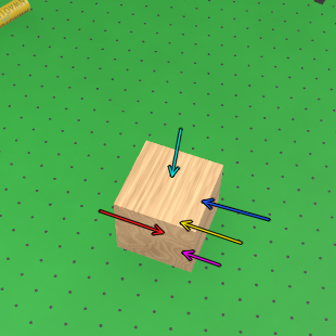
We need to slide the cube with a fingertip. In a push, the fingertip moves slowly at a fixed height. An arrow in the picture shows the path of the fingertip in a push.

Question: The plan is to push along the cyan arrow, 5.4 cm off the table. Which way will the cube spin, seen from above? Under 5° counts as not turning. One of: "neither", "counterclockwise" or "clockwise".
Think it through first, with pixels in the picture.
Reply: The push goes from [180, 129] to [172, 175].
In the picture, it goes mostly down.
The center of mass is at [168, 206]. Projected to the push's height, it's at [169, 189].
The push's line passes through the center of mass.
Pushing down, through the center of mass, slides it with almost no turn.
Answer: neither
